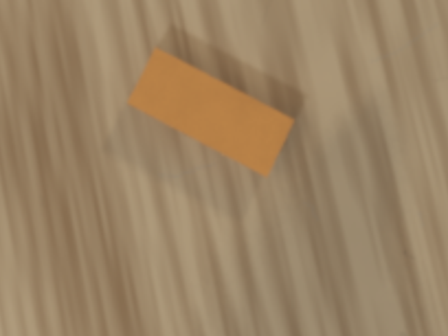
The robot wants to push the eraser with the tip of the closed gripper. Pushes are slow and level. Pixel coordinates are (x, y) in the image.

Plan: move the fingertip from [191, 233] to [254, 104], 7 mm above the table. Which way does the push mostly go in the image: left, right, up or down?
up

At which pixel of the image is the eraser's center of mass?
[209, 111]

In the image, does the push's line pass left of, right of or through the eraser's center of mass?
Right of it

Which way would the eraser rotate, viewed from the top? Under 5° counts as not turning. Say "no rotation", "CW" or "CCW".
CCW
